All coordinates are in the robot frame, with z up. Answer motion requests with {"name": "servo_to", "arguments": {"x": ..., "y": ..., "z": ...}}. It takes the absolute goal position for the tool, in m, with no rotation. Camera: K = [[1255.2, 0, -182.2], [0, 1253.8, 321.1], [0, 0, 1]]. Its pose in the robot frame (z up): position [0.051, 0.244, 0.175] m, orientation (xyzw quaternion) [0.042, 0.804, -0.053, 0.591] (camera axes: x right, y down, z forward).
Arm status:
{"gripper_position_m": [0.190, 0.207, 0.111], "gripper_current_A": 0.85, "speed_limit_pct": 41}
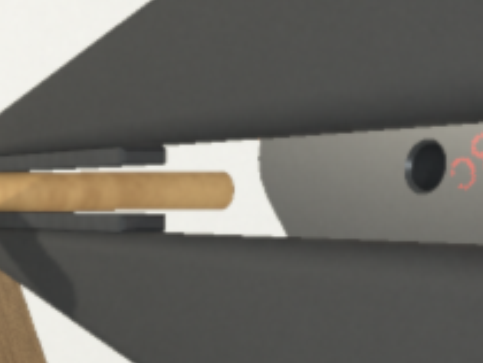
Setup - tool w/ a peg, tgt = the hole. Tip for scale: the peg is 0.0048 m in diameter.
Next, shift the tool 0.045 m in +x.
{"name": "servo_to", "arguments": {"x": 0.235, "y": 0.207, "z": 0.111}}

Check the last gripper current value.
0.85 A

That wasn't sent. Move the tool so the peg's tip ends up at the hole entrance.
{"name": "servo_to", "arguments": {"x": 0.185, "y": 0.203, "z": 0.084}}
